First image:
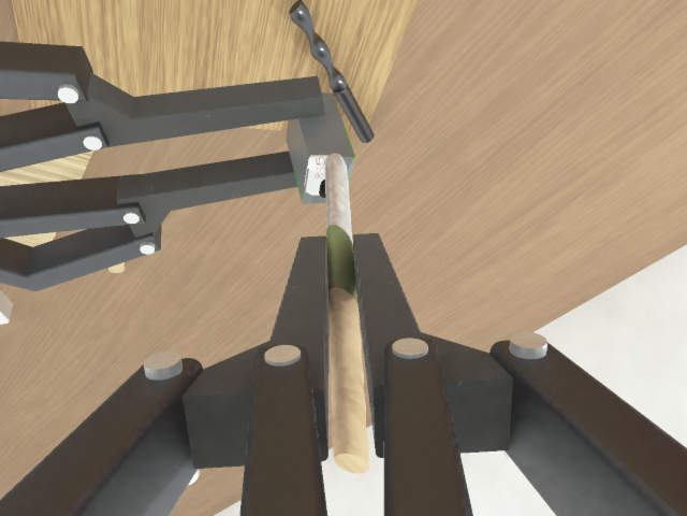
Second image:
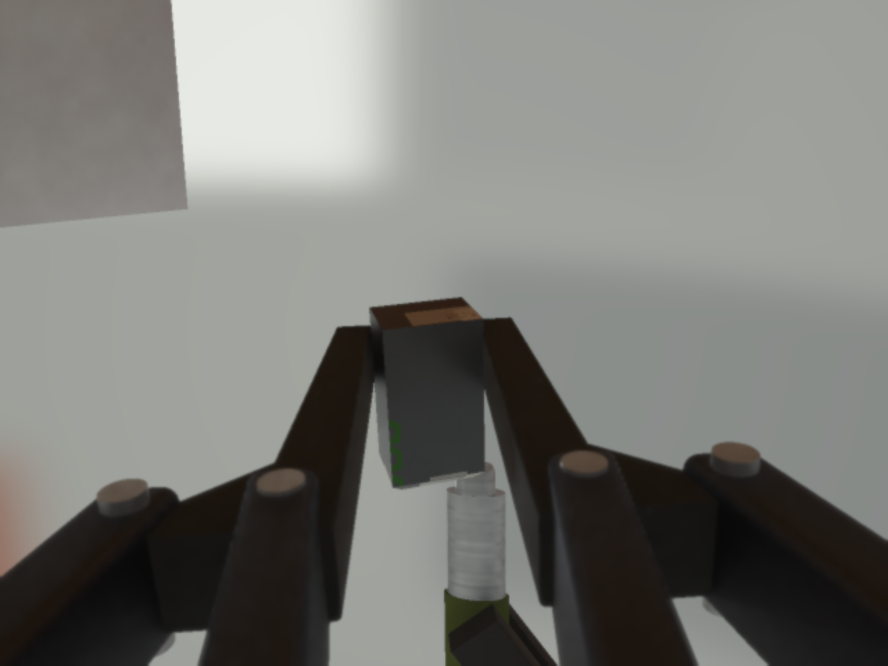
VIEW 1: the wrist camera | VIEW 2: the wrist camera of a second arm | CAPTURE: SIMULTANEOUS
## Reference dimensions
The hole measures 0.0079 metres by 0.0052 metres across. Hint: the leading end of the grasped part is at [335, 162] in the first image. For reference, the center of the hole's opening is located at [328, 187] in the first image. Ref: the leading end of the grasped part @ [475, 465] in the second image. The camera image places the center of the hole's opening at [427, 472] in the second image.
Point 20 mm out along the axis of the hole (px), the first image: [344, 241]
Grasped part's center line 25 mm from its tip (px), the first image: [339, 235]
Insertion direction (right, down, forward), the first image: [-0.23, -0.76, 0.61]
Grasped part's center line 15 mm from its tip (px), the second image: [476, 538]
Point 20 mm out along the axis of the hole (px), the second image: [431, 560]
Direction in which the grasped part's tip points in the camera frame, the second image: [-0.01, -0.99, -0.17]
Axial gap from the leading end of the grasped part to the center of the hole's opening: 0.6 mm
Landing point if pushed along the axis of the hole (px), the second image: [475, 462]
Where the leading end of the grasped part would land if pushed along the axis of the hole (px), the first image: [335, 161]
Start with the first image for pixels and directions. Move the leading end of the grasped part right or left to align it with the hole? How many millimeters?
3.9 mm left
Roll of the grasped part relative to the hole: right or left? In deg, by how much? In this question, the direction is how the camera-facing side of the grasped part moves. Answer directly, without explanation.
27° left
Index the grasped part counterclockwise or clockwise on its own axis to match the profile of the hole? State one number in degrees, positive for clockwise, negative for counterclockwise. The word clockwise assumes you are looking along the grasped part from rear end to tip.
27
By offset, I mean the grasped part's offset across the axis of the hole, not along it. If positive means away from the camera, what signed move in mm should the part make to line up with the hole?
+8.8 mm
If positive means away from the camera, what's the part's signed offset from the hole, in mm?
-8.8 mm
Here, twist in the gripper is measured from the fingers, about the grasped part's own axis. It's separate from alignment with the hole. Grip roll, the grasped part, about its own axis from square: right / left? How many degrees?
16° left
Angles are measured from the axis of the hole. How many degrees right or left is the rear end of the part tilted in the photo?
10° left.
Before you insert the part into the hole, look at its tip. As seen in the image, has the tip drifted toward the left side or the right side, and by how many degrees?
The right side, 10 degrees
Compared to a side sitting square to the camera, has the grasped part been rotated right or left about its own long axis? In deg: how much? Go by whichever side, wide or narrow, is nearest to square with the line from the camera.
16° left
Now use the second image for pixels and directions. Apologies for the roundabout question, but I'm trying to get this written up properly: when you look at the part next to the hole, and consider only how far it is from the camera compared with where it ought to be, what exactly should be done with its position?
Move it closer to the camera
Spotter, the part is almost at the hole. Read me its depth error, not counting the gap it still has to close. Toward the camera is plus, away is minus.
-2.9 mm
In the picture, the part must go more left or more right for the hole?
More left
